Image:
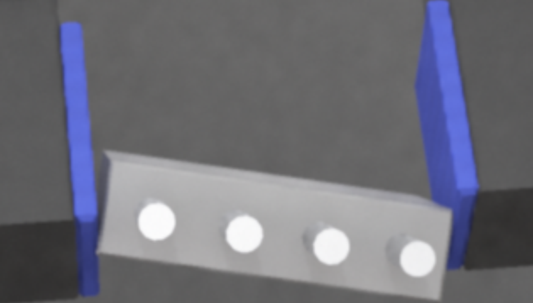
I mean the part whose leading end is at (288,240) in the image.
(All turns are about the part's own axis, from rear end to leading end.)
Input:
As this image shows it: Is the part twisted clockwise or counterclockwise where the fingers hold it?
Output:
clockwise
